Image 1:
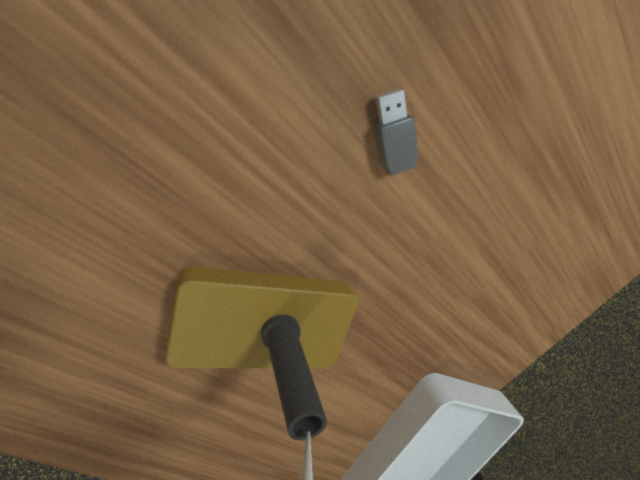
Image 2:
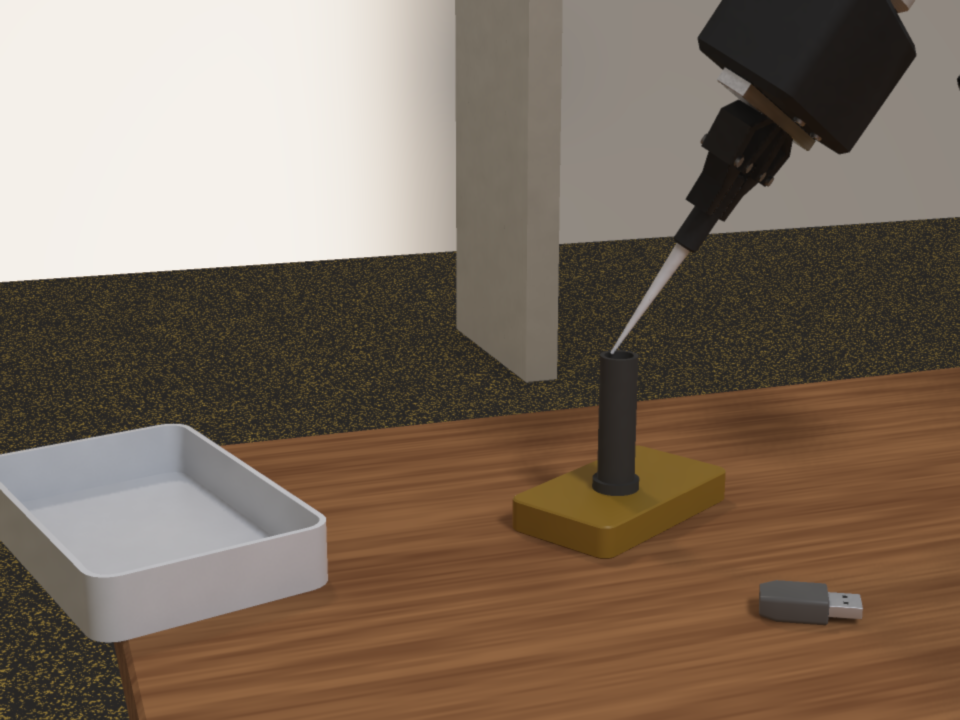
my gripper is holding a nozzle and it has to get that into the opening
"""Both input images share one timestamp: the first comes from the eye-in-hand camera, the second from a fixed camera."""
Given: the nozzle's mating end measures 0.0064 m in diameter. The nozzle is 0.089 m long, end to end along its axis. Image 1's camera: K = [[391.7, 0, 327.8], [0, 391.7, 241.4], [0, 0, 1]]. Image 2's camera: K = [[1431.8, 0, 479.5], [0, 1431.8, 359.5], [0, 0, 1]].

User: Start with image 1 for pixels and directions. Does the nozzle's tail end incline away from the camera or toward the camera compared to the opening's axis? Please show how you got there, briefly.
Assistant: If it were straight, the nozzle would be seen about 56° from end-on
It's seen about 26° from end-on
Its tail end leans 56 - 26 = 30° toward the camera, so its tip points away from the camera
So: toward

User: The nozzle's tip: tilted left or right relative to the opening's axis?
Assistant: right

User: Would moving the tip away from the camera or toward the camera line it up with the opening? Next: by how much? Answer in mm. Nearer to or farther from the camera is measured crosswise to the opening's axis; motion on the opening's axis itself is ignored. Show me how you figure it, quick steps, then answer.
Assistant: Image 1: tip at (308, 433), opening at (307, 426)
Image 2: tip at (611, 353), opening at (619, 355)
Let g be the gap along the axis, d the offset away from image 1's camera, and s the offset to the right in image 1
s ≈ -0.4 mm
In image 1 it looks 2.2 mm out along the axis: 0.82 g + 0.57 d = 2.2
In image 2 it looks -3.1 mm across the axis (right is positive): -0.99 d - 0.16 s = -3.1
Solving: g = 0.5 mm, d = 3.2 mm
So: toward, 3.2 mm
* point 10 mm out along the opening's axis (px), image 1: (314, 449)
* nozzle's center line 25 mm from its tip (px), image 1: (306, 469)
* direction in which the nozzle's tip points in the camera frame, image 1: [-0.02, 0.00, 1.00]
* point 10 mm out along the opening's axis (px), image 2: (619, 331)
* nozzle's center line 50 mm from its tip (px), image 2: (679, 252)
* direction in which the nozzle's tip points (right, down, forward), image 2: [-0.53, 0.82, 0.21]
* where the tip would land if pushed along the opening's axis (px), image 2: (611, 354)
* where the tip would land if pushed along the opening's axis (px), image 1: (308, 431)

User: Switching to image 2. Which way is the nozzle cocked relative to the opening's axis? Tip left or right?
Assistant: left
